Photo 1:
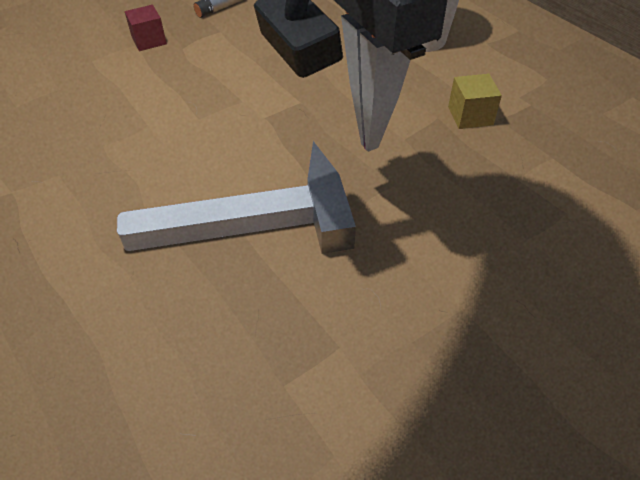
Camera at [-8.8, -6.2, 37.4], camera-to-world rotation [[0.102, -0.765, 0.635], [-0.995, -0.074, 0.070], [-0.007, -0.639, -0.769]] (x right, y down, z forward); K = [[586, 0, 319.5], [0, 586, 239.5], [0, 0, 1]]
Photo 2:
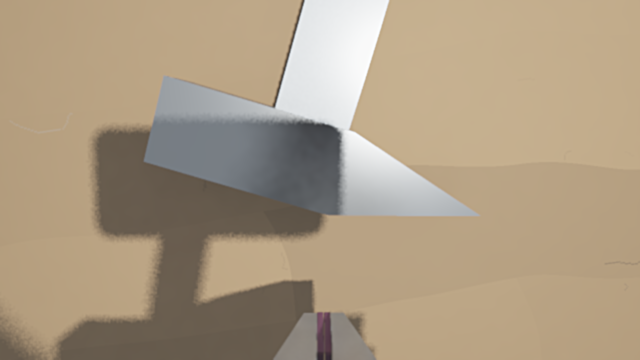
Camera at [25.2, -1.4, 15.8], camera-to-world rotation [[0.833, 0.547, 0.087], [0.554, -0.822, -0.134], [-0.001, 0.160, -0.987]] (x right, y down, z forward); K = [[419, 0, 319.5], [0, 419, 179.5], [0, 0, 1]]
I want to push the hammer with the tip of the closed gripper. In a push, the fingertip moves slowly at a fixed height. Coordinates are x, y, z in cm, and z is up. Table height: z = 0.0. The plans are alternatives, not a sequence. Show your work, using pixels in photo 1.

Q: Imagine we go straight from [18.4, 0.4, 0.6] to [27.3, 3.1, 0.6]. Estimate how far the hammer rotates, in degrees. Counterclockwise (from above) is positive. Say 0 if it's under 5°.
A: Center of mass: [317, 203]
Path: [274, 267] to [259, 186]
Looking along the push, its line passes 4.5 cm left of the center of mass.
Pushing on the left turns it clockwise.
Answer: -47

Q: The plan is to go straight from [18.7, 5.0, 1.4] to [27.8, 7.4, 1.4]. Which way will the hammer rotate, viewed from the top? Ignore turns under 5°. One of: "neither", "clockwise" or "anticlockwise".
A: Center of mass: [317, 203]
Path: [217, 254] to [211, 172]
Looking along the push, its line passes 8.7 cm left of the center of mass.
Pushing on the left turns it clockwise.
Answer: clockwise

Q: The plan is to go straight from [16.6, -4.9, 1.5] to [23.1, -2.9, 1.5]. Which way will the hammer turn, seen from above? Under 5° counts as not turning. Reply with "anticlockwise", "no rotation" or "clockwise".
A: Center of mass: [317, 203]
Path: [340, 285] to [323, 219]
The line of the push goes through the center of mass.
That leaves almost no lever to turn it.
Answer: no rotation
